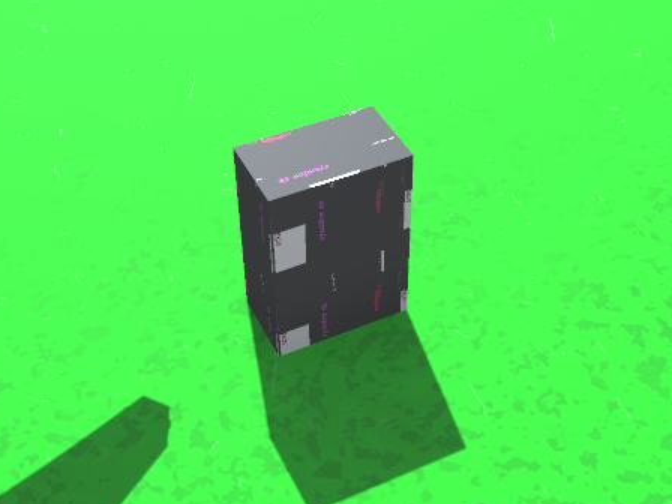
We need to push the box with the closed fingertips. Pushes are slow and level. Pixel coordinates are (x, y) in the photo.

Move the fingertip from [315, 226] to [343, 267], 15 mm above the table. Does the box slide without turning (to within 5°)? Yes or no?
No
